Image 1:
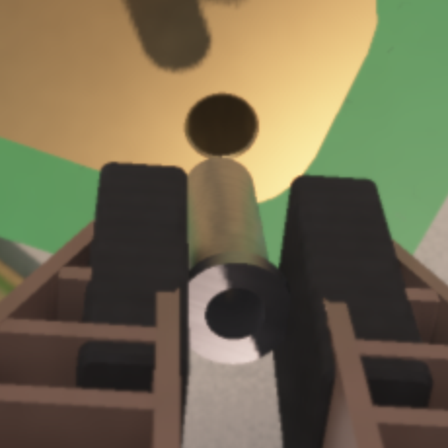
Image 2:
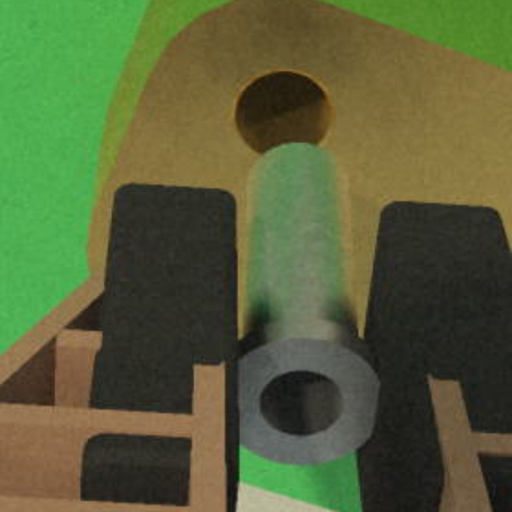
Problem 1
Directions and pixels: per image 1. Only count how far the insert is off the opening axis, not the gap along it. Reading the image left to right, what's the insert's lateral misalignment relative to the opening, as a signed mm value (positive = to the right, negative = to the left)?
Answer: -0.7 mm
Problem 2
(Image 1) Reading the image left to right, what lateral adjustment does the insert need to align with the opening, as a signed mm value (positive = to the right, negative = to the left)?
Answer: +0.7 mm
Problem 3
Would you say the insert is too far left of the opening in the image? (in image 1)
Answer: Yes
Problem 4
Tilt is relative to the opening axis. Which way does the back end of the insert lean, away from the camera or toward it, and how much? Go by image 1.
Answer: Toward the camera, 3.9 degrees.
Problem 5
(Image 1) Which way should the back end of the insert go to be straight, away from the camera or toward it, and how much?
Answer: Away from the camera, 3.9 degrees.
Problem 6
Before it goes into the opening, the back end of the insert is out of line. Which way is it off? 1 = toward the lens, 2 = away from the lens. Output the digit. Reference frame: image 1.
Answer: 1
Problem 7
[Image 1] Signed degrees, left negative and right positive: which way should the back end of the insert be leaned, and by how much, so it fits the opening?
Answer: -1.8°
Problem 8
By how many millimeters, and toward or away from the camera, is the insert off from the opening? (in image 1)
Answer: 0.7 mm away from the camera.
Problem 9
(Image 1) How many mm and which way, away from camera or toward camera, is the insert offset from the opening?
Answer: 0.7 mm away from the camera.
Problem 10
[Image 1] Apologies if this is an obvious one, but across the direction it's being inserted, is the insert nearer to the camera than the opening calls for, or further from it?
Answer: further
